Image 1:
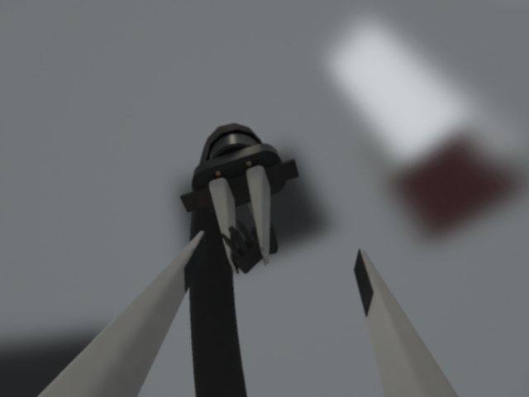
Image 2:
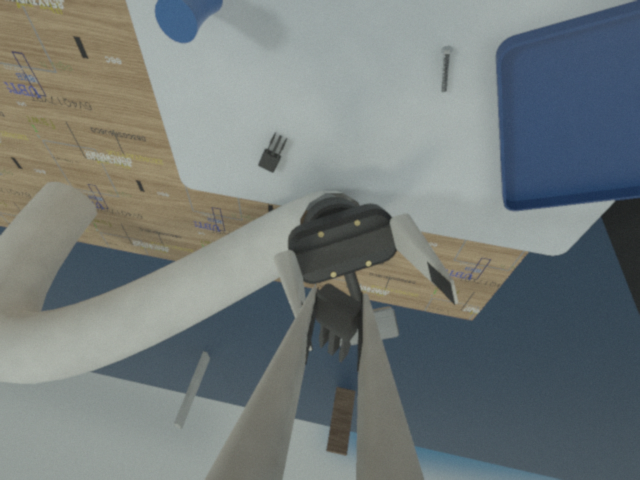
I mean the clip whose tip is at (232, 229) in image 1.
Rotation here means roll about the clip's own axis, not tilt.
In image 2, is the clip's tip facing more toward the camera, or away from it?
away
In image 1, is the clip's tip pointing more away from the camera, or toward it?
toward
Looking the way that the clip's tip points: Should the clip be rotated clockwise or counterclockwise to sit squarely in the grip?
counterclockwise
